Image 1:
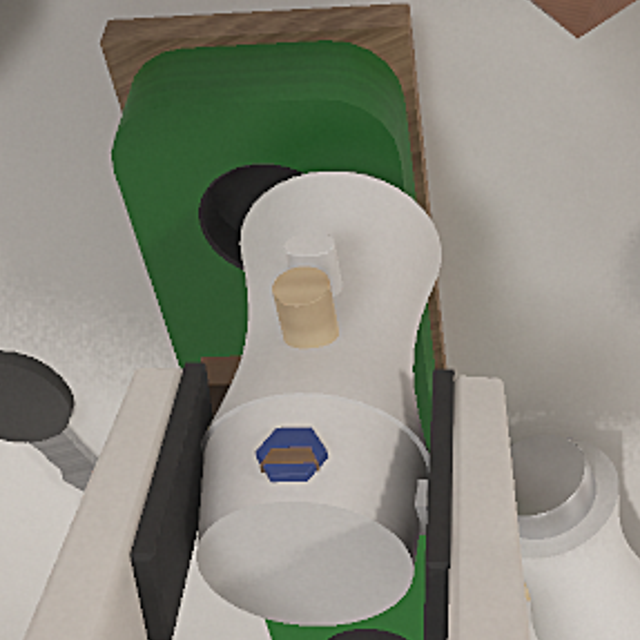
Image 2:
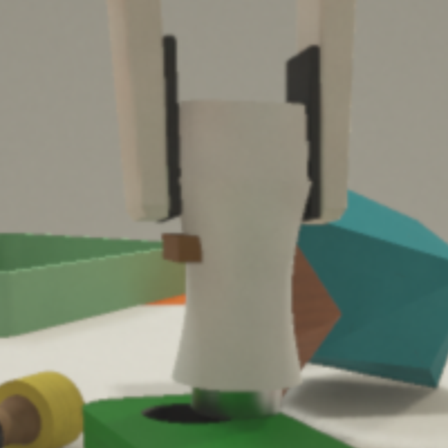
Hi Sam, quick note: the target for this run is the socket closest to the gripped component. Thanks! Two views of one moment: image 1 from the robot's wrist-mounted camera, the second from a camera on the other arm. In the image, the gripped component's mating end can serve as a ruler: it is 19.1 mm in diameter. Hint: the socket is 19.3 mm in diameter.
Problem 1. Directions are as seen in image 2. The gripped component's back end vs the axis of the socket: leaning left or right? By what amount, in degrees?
0°
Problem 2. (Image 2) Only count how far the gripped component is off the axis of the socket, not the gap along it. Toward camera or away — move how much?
3.7 mm toward the camera.
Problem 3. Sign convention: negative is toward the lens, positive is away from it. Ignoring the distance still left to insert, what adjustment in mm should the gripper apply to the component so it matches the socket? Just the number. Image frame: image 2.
-3.7
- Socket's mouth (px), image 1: (271, 223)
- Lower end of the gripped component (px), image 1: (344, 221)
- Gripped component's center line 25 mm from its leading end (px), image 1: (330, 349)
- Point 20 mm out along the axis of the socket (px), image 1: (254, 323)
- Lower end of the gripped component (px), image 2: (236, 410)
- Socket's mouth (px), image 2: (190, 413)
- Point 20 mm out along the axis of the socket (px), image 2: (190, 313)
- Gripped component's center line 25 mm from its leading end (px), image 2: (238, 286)
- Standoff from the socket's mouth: 0.1 mm
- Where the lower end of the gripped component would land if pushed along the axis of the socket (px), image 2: (236, 410)
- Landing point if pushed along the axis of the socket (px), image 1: (344, 221)
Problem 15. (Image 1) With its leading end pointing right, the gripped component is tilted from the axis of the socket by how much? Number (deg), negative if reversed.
0
